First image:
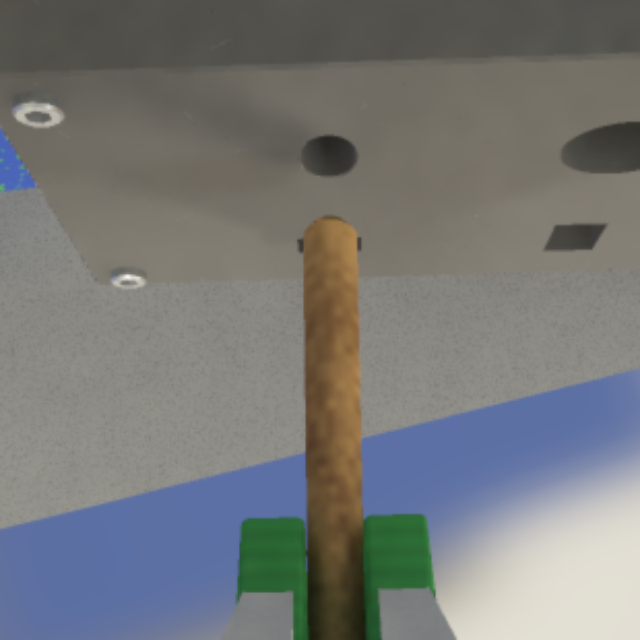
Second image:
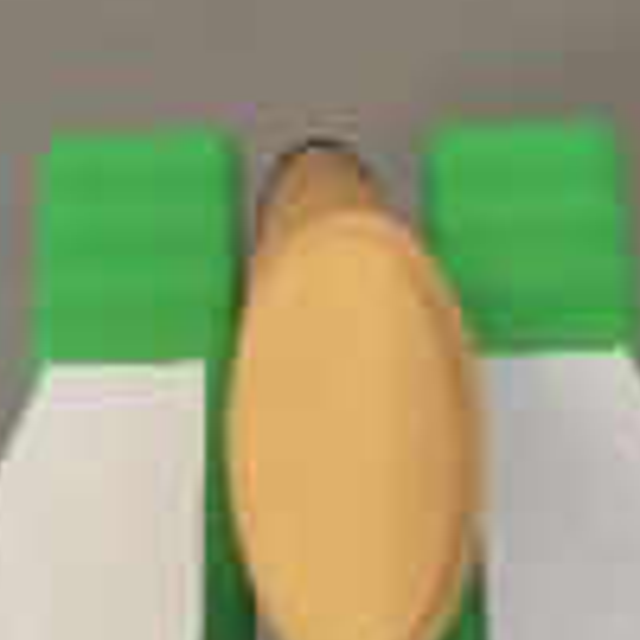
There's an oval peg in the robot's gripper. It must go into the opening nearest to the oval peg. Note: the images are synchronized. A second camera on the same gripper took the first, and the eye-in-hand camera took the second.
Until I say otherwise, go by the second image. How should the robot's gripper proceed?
It's lined up and straight, so guide it straight in.
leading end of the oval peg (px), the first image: (329, 231)
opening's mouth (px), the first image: (328, 158)
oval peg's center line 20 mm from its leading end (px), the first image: (332, 409)
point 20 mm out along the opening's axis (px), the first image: (333, 331)
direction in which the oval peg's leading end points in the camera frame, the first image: [-0.01, -0.99, 0.17]
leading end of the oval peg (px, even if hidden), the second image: (324, 271)
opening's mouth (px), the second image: (323, 262)
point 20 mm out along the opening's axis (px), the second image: (322, 289)
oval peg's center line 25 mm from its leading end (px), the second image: (330, 305)
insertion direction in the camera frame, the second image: [0.01, 0.03, 1.00]
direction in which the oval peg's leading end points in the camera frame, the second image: [0.00, 0.04, 1.00]
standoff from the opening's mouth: 0.85 cm
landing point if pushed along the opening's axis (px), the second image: (324, 260)
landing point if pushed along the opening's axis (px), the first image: (327, 158)
